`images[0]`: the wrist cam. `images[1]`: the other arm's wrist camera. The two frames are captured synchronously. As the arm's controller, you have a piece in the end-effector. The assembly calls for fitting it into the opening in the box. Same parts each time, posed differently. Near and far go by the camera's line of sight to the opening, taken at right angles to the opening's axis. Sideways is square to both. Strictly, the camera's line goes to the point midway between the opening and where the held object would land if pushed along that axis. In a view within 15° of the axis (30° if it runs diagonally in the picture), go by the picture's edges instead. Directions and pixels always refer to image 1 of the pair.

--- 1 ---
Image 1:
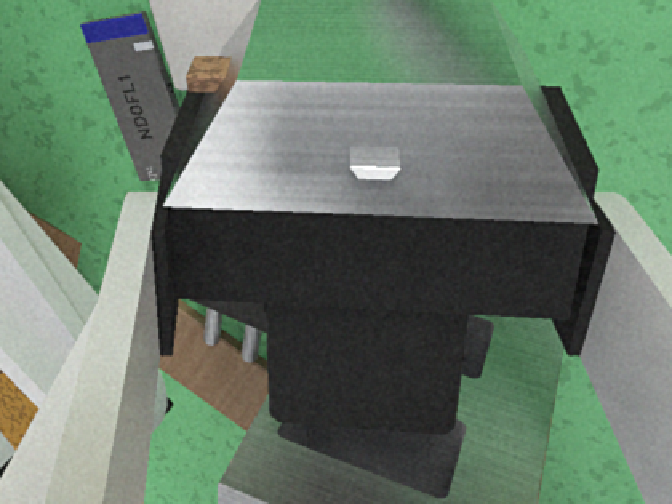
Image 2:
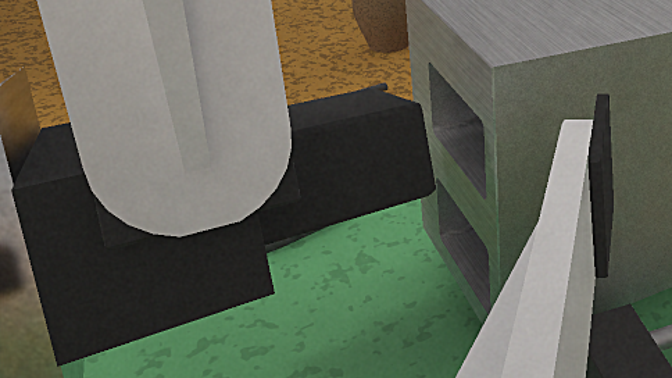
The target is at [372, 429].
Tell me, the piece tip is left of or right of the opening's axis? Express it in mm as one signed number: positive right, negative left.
-2.8

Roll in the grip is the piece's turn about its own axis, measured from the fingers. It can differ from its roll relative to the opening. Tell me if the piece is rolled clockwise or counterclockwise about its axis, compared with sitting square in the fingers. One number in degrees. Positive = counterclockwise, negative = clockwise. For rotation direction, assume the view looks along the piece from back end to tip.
-7

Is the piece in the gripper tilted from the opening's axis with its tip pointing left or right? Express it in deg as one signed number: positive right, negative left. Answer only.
3

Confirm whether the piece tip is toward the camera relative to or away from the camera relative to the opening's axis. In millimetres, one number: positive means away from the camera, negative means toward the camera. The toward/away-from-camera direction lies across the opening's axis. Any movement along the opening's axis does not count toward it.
-1.6

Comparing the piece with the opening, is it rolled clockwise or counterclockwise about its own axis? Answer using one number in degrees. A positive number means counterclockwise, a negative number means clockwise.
18
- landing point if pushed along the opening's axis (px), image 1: [356, 433]
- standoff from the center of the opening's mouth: 11.4 mm

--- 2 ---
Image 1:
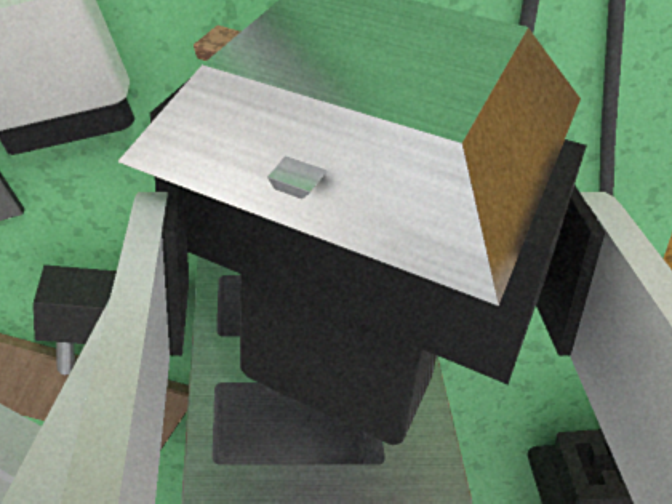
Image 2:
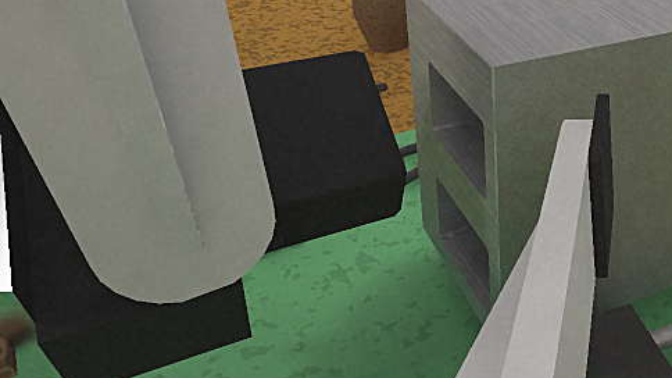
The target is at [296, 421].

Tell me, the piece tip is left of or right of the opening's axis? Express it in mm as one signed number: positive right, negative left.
6.6

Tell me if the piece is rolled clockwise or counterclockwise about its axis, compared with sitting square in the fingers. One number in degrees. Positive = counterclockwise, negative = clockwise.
-29

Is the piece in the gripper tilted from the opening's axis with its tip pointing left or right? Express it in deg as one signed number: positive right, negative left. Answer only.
0

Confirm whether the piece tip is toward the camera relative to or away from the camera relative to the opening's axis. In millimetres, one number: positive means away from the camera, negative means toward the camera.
1.5

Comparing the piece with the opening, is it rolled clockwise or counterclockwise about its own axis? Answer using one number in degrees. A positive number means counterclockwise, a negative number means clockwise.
-29
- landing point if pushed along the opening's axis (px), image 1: [330, 419]
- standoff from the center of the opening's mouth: 13.3 mm

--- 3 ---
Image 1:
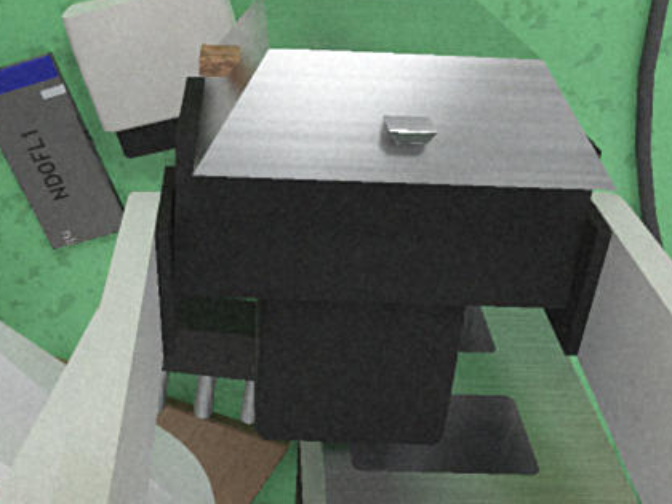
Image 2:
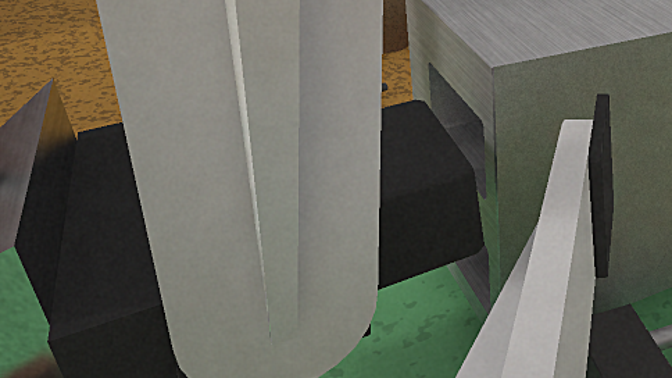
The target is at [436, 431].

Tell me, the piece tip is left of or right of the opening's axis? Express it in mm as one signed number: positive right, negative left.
-16.6

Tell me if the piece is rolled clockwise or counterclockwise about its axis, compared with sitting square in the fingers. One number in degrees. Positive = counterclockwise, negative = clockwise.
0

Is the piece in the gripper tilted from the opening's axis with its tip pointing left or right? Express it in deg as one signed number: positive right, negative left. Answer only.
-1

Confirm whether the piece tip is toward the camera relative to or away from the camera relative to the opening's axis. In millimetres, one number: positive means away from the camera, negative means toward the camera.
-5.3

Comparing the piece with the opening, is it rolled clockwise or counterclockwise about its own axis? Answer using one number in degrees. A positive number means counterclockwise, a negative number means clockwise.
1
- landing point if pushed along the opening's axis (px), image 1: [341, 435]
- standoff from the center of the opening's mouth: 6.9 mm

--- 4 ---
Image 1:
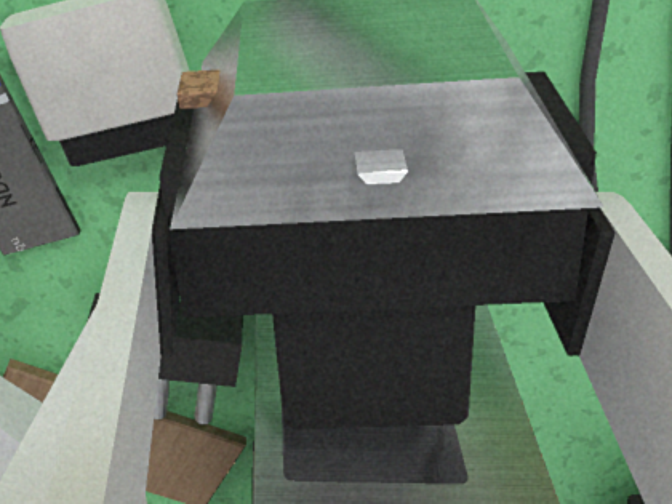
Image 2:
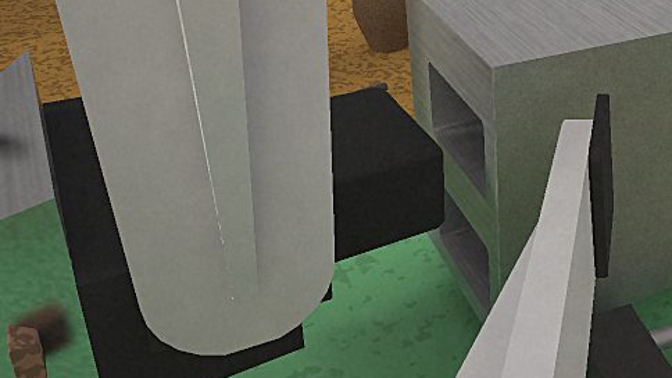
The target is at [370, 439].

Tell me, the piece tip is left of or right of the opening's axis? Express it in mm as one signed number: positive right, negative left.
-0.9

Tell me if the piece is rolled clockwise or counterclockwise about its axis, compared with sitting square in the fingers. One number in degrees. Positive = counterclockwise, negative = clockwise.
-2

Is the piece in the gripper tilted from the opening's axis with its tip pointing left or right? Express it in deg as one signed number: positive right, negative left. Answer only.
5

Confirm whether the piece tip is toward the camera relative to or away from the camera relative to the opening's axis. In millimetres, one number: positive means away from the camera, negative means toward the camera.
3.1

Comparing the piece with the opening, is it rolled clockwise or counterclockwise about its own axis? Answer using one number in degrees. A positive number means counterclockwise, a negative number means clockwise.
-1
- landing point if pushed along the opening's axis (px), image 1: [367, 425]
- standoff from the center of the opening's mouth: 9.4 mm

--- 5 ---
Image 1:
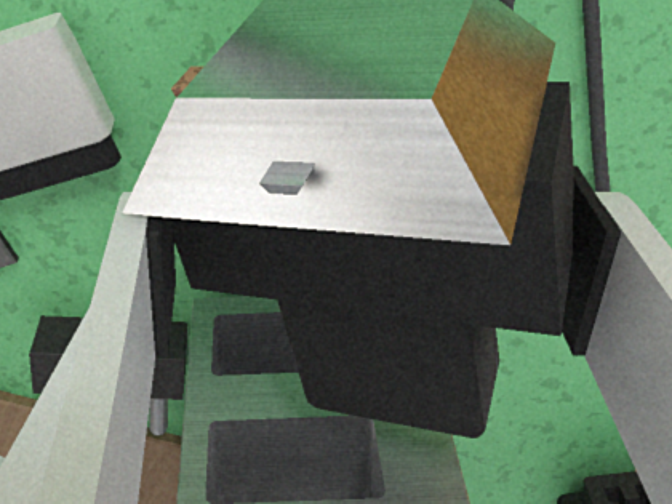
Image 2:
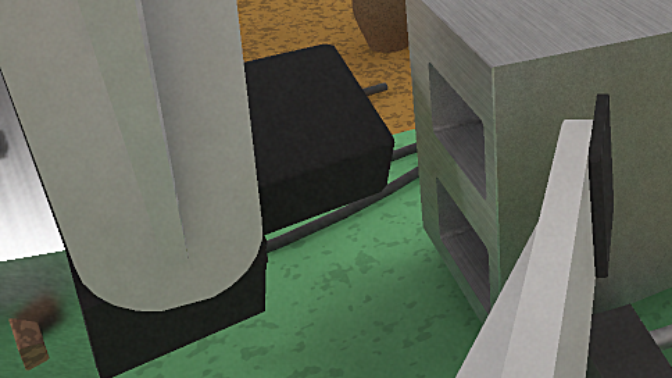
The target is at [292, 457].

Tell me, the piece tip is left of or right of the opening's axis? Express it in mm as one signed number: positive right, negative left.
20.0

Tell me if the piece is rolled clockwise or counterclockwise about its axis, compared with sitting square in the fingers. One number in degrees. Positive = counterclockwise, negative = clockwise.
-24

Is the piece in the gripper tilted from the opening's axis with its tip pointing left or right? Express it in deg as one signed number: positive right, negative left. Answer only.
10

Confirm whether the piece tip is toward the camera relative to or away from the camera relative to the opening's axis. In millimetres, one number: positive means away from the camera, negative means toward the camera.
5.5

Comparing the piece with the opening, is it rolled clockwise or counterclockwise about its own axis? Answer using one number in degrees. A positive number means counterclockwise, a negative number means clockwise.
-24
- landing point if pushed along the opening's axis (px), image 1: [400, 439]
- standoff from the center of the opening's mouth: 14.6 mm

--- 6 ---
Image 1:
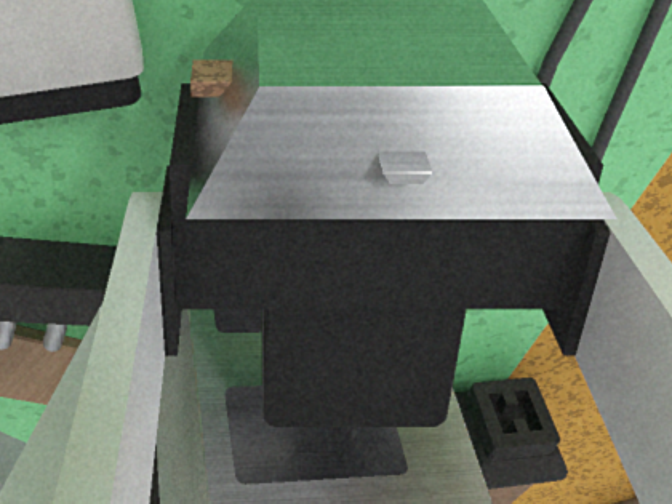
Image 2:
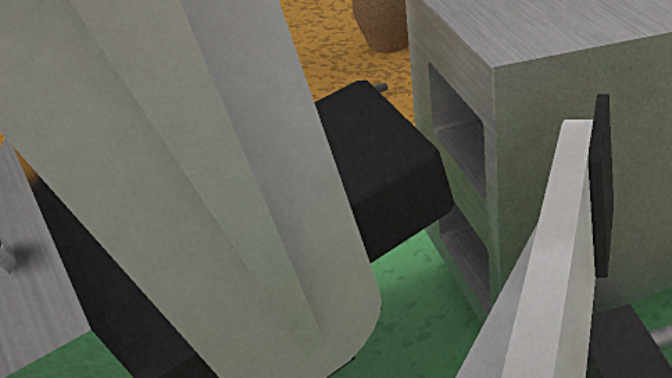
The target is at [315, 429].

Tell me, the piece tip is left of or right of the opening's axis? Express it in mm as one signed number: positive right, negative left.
1.7

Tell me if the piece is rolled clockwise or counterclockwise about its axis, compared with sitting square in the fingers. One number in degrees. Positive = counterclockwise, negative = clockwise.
0

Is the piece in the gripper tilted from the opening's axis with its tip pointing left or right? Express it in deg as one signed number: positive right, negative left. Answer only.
16

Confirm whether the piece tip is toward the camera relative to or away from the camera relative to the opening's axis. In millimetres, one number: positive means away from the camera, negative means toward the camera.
5.8

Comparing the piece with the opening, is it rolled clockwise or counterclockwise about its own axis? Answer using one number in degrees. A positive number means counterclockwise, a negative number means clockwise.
-9
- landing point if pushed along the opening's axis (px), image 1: [336, 411]
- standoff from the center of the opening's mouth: 8.4 mm
